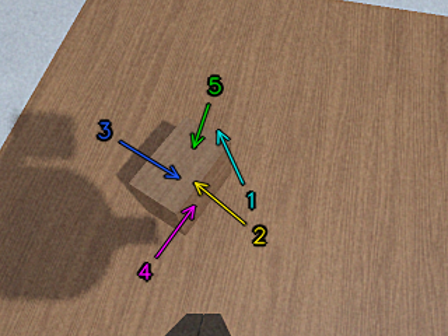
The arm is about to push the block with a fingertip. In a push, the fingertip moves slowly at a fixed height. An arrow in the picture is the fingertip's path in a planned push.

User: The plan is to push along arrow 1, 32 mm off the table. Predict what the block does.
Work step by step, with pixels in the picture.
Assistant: The push goes from (242, 183) to (218, 131).
In the picture, it goes mostly up.
The center of mass is at (185, 177). Projected to the push's height, it's at (184, 172).
The push's line passes right of the center of mass.
Pushing up, right of the center of mass, turns it counterclockwise.
Answer: It slides, and turns counterclockwise by about 30° (seen from above).
